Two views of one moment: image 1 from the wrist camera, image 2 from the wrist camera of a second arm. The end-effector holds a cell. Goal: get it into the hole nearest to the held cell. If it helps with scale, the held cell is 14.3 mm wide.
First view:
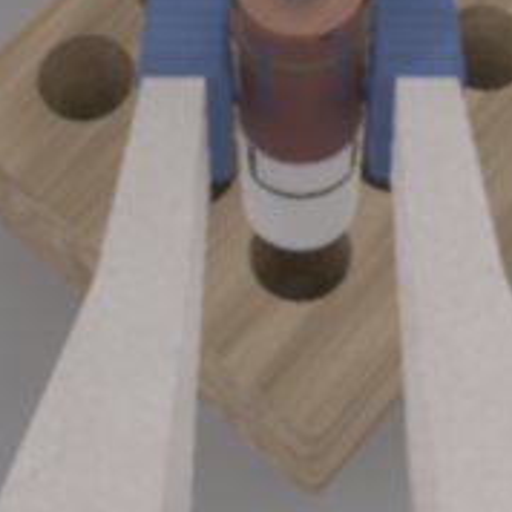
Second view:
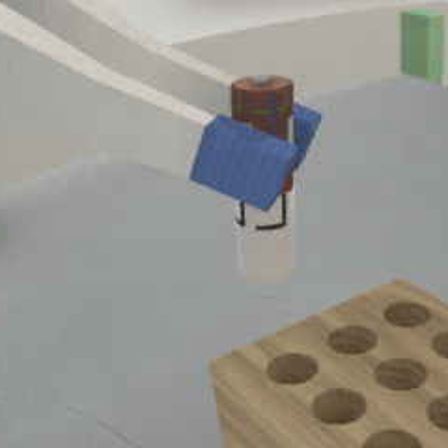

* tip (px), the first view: (300, 197)
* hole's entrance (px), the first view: (300, 252)
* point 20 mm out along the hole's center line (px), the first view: (298, 201)
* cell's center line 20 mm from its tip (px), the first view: (300, 123)
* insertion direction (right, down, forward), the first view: [0.01, 0.49, 0.87]
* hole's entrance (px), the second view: (292, 368)
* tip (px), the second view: (266, 268)
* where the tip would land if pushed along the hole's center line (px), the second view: (277, 368)
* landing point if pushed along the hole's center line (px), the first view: (303, 281)

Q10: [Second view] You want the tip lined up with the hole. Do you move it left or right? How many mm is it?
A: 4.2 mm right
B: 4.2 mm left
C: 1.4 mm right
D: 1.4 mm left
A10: A

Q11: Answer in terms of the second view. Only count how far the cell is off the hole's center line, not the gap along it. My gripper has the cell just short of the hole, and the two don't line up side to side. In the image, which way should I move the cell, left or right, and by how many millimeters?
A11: Right, 4.2 mm

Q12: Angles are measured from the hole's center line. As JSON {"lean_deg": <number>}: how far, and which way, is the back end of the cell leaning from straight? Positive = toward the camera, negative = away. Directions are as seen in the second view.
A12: {"lean_deg": 2}

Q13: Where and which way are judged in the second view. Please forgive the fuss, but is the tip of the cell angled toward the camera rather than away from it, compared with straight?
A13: No

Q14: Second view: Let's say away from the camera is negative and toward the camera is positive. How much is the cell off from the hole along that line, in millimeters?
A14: -1.0 mm

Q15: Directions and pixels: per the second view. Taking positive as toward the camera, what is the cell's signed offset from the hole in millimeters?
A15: -1.0 mm

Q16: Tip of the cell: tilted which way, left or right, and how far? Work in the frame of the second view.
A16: 3° to the left
